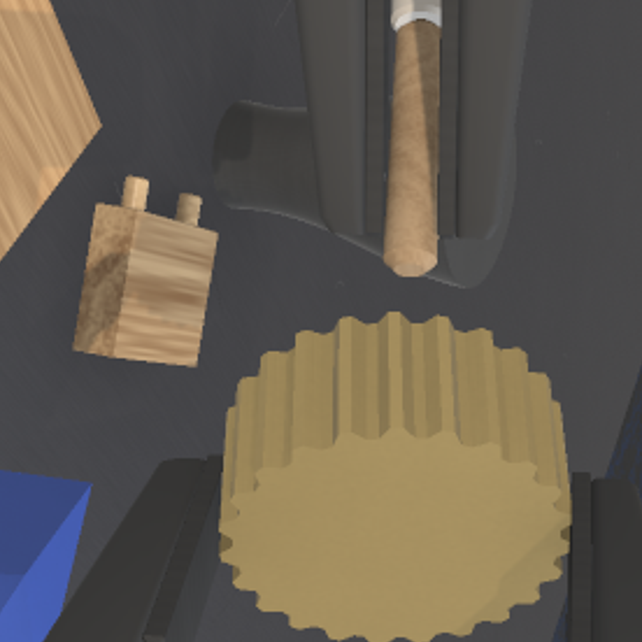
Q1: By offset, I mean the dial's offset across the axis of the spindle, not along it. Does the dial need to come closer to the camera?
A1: Yes.
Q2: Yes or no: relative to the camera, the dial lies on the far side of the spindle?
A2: Yes
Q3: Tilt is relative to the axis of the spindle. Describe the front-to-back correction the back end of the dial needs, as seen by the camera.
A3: Leaning away from the camera
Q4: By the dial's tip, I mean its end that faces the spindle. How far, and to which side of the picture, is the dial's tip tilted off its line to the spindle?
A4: 3° to the left
